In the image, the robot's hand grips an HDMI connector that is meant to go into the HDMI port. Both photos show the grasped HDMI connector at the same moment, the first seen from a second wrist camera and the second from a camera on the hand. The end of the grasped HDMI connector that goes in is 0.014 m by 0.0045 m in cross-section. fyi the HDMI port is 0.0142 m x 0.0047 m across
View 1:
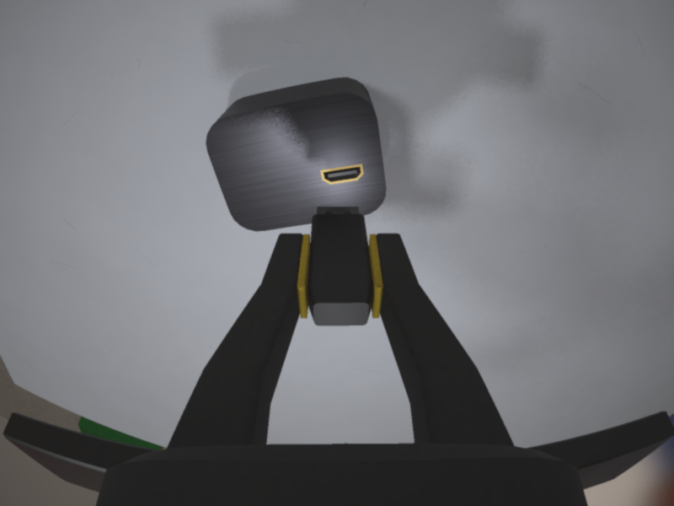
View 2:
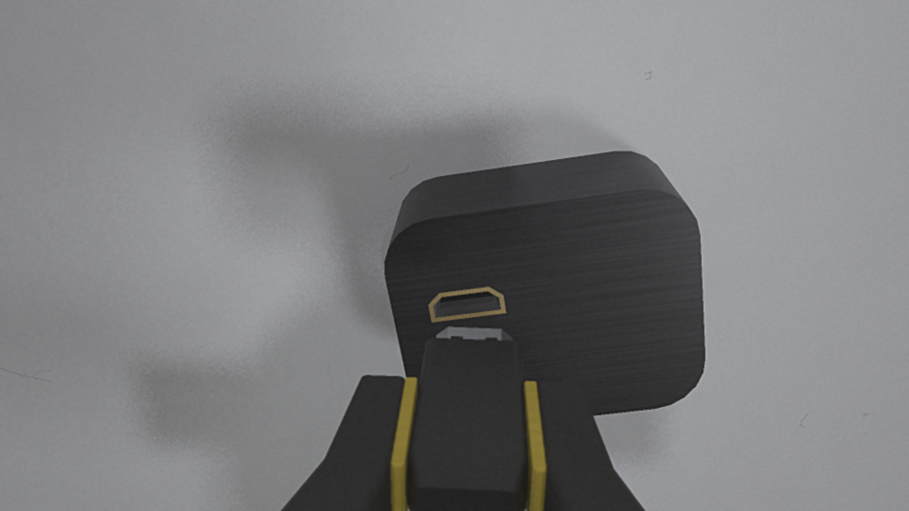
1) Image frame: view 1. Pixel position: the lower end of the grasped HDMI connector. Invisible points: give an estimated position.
(337, 211)
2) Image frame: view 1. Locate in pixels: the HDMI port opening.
(342, 174)
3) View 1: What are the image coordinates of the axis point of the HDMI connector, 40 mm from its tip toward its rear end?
(340, 295)
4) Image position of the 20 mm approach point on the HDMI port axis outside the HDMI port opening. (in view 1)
(343, 200)
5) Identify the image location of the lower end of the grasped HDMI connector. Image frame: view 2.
(474, 338)
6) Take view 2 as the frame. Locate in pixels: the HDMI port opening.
(466, 303)
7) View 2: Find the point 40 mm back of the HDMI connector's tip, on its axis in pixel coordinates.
(467, 479)
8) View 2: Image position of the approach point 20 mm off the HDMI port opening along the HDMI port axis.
(464, 350)
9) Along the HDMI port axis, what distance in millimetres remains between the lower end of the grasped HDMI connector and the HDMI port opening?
21.4 mm
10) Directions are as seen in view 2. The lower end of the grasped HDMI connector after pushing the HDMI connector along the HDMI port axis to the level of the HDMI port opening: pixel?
(475, 288)
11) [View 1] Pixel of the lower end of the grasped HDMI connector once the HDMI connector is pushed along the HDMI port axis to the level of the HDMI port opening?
(337, 182)
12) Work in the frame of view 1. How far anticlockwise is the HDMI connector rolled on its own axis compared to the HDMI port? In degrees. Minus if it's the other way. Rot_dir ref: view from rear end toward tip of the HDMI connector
-10
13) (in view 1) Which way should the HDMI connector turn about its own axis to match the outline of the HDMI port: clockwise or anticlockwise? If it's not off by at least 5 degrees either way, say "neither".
Anticlockwise
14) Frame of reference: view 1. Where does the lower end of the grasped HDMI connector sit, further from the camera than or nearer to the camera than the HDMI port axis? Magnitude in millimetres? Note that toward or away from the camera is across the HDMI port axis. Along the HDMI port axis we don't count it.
Further, 3.5 mm
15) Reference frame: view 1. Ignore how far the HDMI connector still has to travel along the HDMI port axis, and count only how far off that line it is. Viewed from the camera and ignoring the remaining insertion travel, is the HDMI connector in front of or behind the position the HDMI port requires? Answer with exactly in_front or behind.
behind
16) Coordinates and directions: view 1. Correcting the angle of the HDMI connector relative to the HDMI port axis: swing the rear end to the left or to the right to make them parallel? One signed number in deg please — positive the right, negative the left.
-1
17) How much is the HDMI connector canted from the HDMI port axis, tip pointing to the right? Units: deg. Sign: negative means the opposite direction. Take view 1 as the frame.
-1
